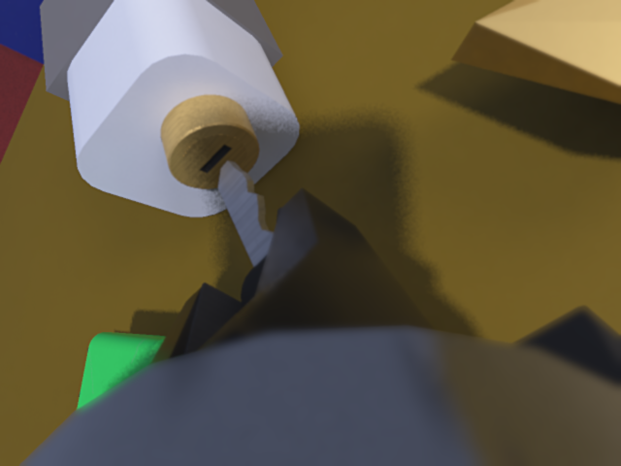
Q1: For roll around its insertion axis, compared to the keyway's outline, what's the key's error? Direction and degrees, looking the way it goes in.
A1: Counterclockwise 5°
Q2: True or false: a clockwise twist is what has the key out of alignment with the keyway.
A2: False
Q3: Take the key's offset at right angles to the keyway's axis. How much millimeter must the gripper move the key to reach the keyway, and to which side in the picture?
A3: 2.1 mm to the left
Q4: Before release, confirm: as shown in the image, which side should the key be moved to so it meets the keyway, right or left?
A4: Left
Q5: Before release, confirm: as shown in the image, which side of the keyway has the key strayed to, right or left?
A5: Right
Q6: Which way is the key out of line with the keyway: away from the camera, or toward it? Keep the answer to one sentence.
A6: It is out of line toward the camera.
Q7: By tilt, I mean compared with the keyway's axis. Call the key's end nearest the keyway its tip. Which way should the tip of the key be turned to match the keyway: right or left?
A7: Right
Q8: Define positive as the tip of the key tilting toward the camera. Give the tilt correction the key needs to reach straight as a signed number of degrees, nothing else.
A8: -5
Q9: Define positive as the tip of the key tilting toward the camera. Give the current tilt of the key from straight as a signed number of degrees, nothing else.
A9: 5
